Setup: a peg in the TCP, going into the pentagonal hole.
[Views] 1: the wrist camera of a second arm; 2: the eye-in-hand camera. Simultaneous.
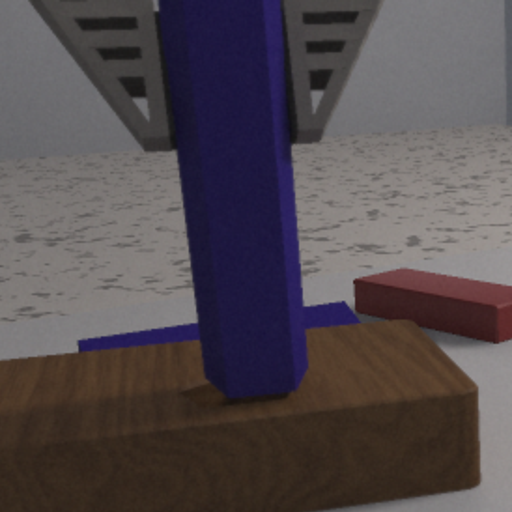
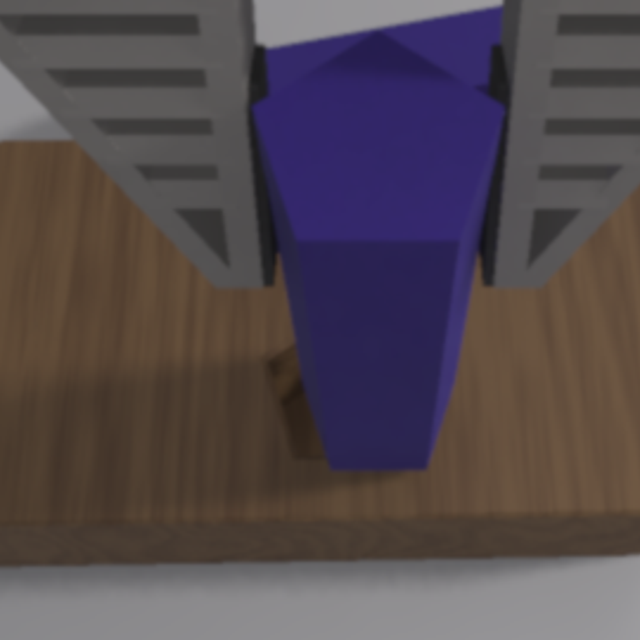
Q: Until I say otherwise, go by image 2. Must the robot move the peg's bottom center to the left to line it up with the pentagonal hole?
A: yes
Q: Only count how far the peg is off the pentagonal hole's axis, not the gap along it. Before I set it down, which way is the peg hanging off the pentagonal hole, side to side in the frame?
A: Right
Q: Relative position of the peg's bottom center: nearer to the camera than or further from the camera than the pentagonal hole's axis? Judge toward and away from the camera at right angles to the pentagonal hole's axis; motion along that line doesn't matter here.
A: nearer
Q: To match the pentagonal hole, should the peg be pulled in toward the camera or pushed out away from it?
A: Pushed out
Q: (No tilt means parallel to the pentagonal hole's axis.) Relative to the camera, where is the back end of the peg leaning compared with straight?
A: Toward the camera
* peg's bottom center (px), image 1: (258,378)
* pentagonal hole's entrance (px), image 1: (240,387)
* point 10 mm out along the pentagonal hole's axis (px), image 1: (234,339)
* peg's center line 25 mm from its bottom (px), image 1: (246,255)
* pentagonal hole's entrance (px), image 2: (352,383)
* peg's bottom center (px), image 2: (378,407)
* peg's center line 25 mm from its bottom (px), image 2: (378,341)
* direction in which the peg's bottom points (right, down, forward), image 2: [0.00, 0.37, 0.93]
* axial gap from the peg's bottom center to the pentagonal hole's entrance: 2.8 mm
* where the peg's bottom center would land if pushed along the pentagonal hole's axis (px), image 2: (378,414)
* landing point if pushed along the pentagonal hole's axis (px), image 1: (260,391)
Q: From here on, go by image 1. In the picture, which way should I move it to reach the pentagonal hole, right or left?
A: left
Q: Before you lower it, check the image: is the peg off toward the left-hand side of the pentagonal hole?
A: No
